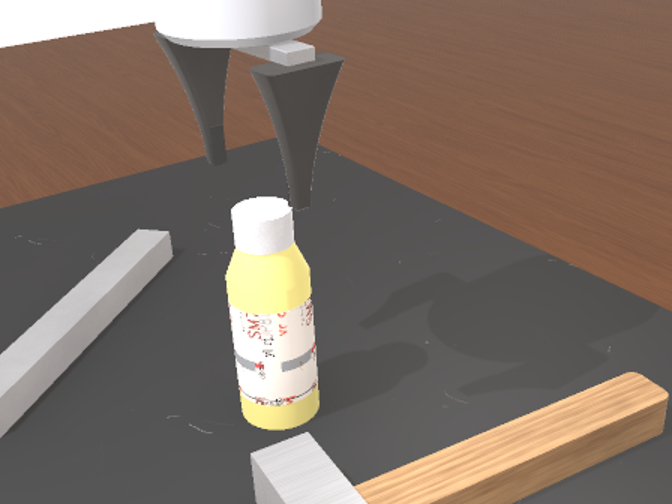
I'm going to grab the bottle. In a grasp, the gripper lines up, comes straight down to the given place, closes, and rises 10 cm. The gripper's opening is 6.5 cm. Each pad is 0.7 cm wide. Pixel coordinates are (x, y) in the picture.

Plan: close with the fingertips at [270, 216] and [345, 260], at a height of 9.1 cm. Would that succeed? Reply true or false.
false
